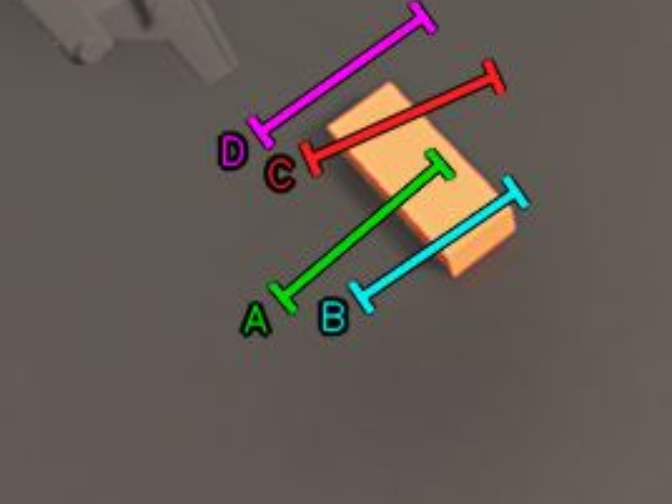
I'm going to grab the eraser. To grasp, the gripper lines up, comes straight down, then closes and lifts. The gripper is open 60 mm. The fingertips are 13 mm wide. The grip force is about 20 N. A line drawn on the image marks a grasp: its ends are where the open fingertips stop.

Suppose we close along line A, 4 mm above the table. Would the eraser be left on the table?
Yes
